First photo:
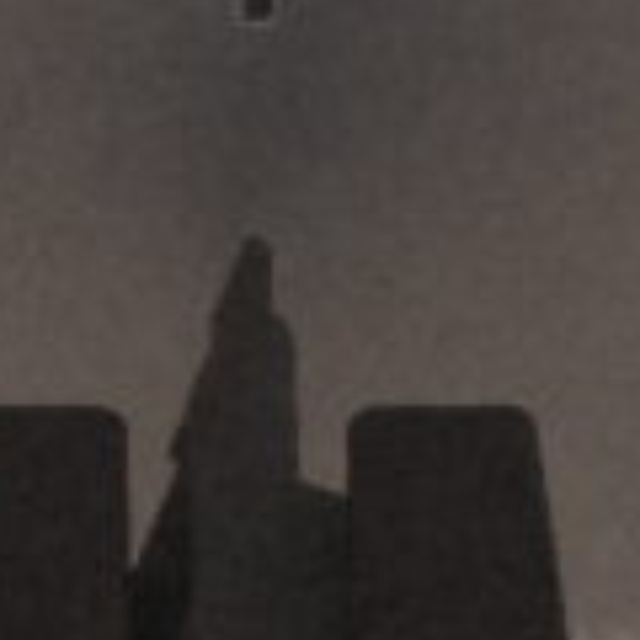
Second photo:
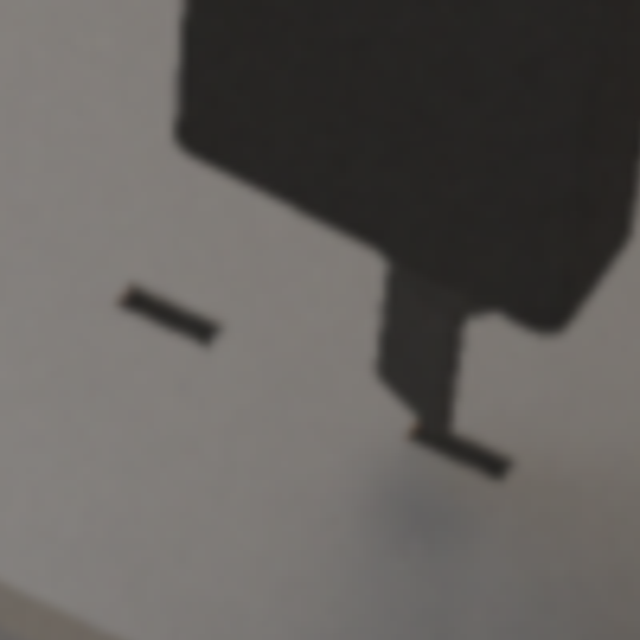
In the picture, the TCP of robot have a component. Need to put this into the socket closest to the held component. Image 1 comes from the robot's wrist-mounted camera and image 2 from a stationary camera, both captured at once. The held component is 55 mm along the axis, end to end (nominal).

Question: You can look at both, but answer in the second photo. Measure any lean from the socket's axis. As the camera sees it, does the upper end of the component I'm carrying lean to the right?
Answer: Yes
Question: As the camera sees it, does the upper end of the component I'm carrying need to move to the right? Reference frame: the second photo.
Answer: No
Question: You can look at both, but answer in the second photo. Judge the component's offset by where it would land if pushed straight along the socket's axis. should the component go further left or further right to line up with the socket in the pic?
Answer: further right
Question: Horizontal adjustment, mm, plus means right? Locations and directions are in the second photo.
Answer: 2 mm
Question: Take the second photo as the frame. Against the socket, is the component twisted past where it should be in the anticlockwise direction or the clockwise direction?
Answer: clockwise
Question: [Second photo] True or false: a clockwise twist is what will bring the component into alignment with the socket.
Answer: False
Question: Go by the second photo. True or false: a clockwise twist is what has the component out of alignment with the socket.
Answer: True
